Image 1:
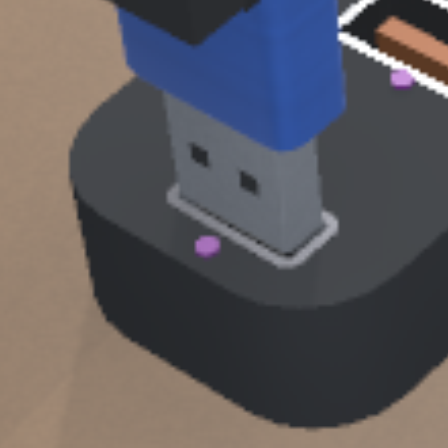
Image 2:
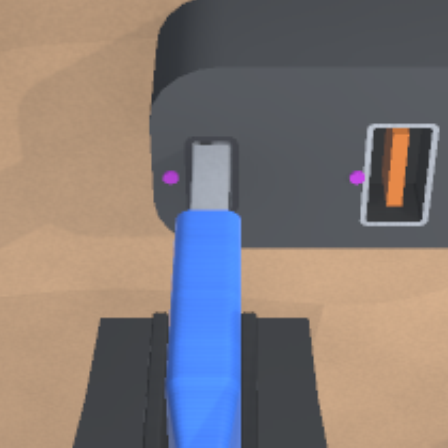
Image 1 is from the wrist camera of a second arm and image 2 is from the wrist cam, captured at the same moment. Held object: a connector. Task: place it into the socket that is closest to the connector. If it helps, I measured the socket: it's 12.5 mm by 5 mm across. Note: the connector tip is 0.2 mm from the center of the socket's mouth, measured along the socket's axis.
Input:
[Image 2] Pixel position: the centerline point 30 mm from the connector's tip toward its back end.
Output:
[205, 406]

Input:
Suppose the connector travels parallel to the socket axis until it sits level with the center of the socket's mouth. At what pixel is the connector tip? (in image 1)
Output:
[251, 210]

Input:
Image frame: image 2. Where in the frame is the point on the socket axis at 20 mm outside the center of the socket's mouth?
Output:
[207, 317]

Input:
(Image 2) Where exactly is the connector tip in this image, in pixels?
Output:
[211, 176]

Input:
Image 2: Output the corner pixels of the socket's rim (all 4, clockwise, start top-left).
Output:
[191, 141], [231, 141], [231, 209], [193, 209]

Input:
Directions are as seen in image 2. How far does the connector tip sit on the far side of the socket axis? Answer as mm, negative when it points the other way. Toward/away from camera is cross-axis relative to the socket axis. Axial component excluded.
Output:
-0.1

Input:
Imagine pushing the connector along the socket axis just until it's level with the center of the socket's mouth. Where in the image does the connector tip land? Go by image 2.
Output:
[211, 175]

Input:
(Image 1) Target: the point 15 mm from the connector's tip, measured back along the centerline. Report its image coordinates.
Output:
[231, 55]

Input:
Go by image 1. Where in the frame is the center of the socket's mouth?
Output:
[252, 210]

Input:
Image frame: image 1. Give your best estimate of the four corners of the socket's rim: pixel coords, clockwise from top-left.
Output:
[174, 196], [216, 161], [330, 225], [288, 261]

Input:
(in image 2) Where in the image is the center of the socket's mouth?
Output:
[212, 176]

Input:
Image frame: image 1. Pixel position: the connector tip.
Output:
[251, 209]
